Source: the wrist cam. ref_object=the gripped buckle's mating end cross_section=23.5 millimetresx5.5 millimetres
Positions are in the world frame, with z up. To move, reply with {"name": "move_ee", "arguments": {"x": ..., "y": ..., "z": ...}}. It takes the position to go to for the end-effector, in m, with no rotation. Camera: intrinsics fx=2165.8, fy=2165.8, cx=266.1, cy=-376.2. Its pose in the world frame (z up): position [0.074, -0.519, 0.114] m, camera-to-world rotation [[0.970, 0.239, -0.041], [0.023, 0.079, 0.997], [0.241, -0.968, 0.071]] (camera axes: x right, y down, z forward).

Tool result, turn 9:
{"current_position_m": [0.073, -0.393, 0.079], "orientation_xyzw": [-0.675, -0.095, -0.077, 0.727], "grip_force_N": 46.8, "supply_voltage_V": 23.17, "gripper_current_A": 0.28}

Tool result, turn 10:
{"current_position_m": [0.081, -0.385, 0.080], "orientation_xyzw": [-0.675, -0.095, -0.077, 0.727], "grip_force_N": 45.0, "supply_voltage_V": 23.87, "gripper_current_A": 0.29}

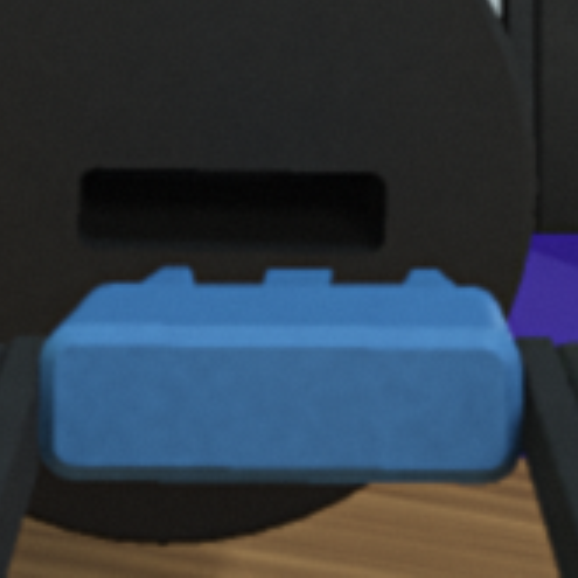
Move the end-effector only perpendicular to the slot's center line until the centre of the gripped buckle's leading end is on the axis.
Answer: {"name": "move_ee", "arguments": {"x": 0.075, "y": -0.386, "z": 0.083}}
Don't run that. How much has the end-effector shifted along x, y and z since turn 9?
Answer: [0.008, 0.008, 0.001]
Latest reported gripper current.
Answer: 0.29 A
